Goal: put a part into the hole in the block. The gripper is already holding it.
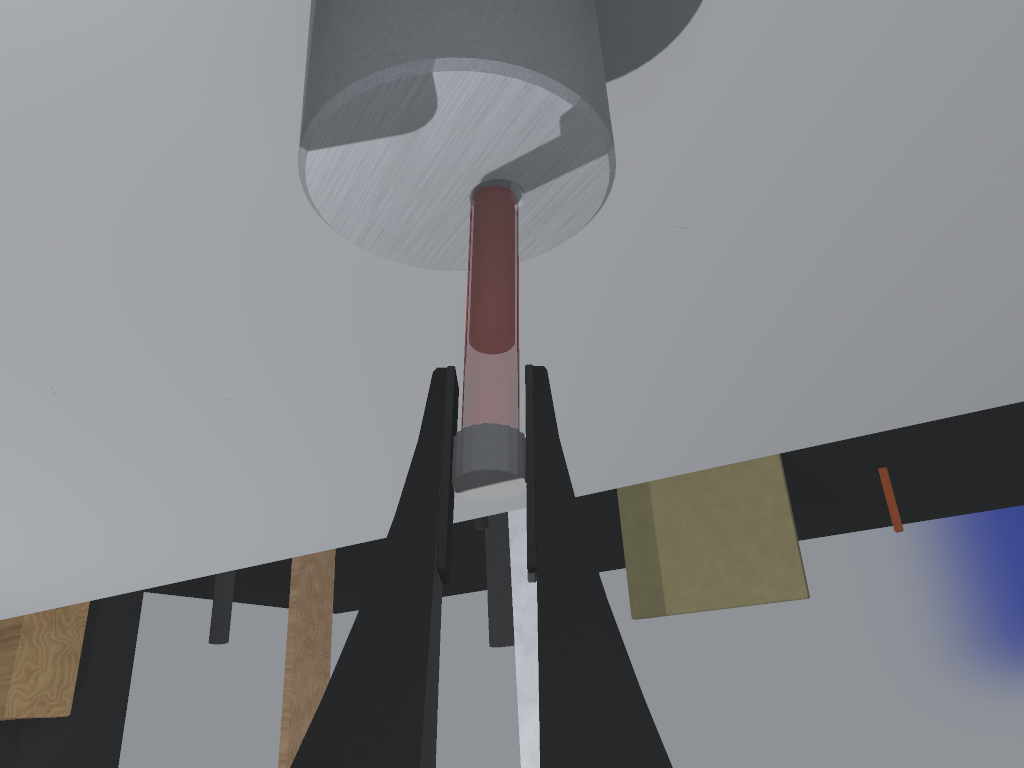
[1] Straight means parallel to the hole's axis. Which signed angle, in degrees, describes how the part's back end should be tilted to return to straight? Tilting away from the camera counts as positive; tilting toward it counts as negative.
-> +7.8°
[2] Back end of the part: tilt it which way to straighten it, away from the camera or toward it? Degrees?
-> Away from the camera, 7.8°
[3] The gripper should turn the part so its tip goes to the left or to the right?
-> So the tip goes to the left.
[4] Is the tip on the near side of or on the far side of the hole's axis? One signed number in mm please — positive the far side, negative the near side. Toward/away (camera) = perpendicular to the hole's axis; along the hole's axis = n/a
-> -3
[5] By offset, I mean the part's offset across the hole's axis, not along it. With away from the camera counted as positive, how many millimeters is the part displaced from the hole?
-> -3 mm
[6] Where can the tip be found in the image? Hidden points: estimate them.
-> (494, 201)
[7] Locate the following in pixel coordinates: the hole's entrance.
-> (497, 197)
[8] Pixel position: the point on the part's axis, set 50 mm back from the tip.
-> (490, 432)
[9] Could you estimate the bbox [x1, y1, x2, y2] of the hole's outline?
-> [472, 181, 522, 212]
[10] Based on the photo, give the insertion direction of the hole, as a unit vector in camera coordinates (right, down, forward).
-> [-0.05, -0.91, 0.41]
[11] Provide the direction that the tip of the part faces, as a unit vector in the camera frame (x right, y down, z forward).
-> [0.00, -0.85, 0.53]
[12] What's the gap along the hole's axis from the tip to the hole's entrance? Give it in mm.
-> 3 mm
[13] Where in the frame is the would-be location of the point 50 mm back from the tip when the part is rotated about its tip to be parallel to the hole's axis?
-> (507, 449)
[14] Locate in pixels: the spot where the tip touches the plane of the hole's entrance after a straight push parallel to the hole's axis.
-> (493, 188)
